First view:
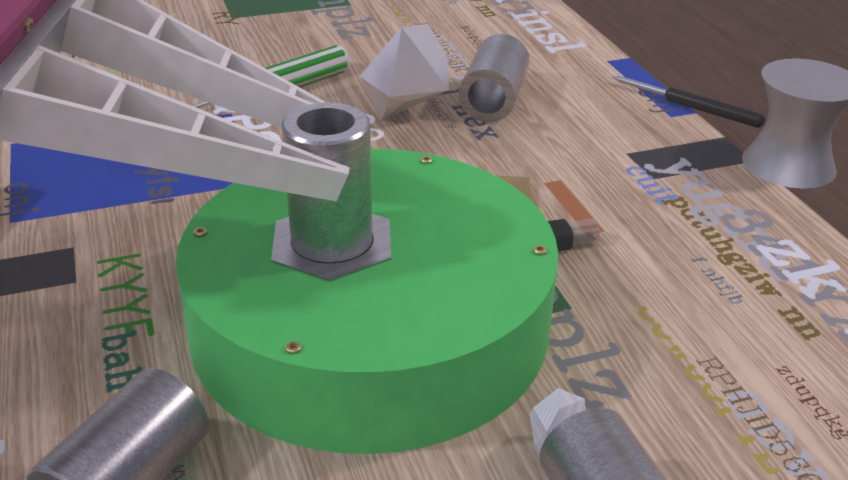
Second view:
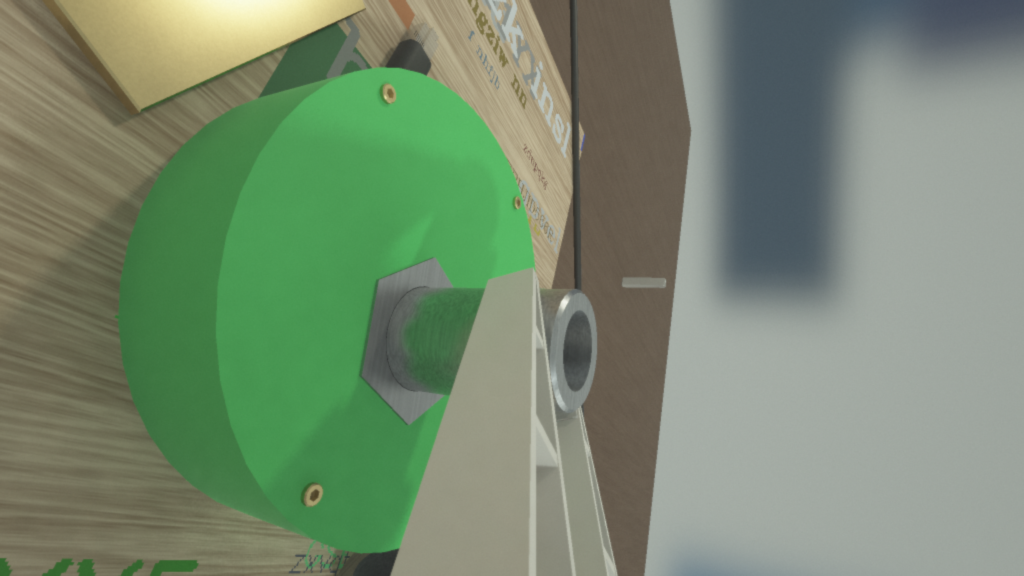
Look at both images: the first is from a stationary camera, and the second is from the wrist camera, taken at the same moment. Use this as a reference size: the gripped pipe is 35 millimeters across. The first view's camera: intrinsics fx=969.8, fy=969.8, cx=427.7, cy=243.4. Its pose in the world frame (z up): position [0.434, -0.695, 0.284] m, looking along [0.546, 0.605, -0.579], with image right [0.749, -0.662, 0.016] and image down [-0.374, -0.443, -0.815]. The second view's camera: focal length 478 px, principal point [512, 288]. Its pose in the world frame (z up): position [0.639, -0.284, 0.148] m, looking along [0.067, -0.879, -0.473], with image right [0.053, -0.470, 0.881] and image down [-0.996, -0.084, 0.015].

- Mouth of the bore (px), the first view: [332, 238]
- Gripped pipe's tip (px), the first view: [331, 238]
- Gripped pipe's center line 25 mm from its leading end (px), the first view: [329, 188]
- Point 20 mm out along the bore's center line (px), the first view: [330, 199]
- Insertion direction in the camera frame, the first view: [-0.02, 0.82, 0.58]
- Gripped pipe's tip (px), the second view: [422, 338]
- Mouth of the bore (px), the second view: [422, 338]
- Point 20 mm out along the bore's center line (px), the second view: [471, 342]
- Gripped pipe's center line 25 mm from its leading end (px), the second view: [485, 343]
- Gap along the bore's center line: 0.3 mm
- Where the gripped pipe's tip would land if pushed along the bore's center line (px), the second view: [422, 338]
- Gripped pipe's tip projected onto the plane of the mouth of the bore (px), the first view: [331, 238]
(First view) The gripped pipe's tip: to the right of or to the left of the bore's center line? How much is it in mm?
0.1 mm left
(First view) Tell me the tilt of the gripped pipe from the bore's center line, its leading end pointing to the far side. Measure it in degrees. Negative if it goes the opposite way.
0
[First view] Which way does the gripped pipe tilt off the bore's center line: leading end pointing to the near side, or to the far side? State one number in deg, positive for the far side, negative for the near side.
0
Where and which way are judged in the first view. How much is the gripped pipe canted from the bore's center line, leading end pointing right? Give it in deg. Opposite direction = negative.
0
